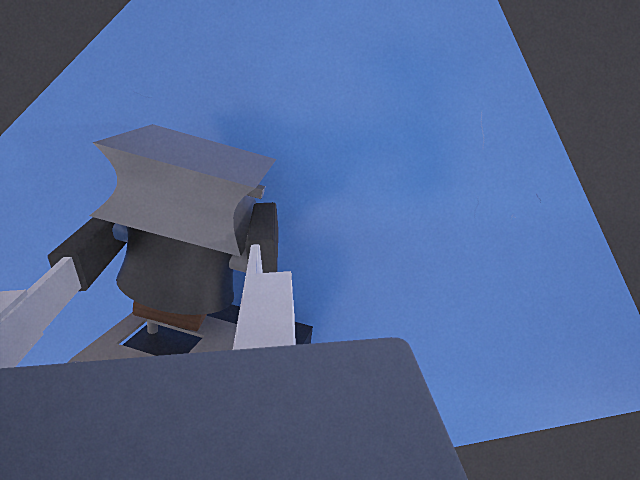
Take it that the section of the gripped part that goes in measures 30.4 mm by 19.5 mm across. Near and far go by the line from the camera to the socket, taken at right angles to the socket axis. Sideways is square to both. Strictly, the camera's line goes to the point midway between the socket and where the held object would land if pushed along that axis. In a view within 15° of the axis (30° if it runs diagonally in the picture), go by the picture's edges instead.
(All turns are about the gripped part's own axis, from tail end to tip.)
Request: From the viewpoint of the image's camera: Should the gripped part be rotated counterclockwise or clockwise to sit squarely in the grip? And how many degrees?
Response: 8° counterclockwise
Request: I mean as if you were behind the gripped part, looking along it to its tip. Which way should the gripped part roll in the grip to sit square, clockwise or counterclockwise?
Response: counterclockwise
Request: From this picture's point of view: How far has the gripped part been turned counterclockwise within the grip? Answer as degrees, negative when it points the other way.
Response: -8
